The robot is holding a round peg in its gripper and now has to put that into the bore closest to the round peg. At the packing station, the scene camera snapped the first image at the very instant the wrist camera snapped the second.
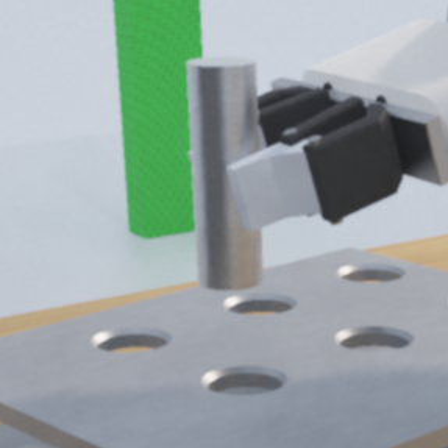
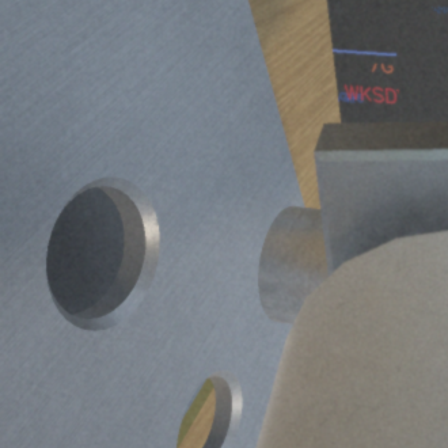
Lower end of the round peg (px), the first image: [230, 281]
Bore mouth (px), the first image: [244, 380]
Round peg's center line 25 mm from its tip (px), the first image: [227, 208]
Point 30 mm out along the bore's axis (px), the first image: [241, 297]
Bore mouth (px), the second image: [109, 254]
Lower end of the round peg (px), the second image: [287, 264]
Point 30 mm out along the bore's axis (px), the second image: [245, 275]
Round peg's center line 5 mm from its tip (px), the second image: [312, 267]
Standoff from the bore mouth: 36.5 mm
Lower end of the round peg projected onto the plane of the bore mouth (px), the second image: [122, 238]
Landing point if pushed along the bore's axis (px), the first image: [234, 383]
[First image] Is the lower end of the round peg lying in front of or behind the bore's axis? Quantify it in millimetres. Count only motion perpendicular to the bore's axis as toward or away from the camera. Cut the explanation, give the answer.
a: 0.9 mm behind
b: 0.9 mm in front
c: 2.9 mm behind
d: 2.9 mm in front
d
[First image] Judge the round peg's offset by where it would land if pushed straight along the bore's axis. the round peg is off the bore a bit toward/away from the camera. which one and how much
toward, 2.9 mm
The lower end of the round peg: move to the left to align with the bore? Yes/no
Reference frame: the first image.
No
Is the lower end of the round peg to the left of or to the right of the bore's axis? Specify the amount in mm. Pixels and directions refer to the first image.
3.5 mm left
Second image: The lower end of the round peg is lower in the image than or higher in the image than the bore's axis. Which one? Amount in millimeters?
3.4 mm higher
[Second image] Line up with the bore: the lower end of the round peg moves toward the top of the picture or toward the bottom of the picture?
Down
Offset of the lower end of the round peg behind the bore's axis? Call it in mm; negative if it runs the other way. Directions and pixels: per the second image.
3.0
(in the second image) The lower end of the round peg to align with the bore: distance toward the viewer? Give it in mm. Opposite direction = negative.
3.0
